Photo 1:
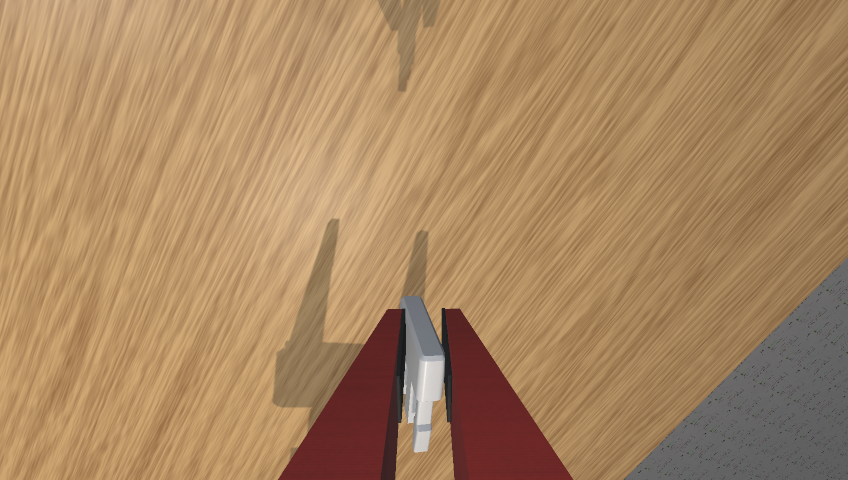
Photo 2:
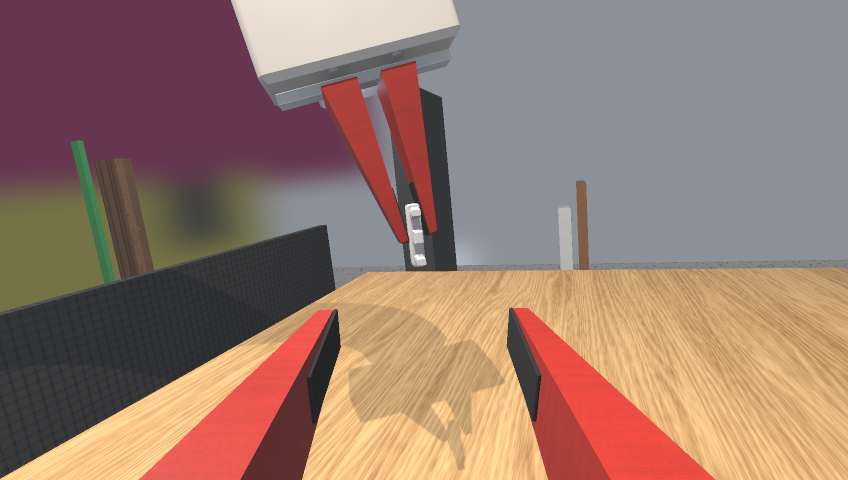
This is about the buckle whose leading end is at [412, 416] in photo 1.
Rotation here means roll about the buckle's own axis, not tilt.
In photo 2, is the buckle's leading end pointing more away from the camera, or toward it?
toward
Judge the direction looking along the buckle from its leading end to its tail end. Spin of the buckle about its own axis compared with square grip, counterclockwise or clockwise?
clockwise
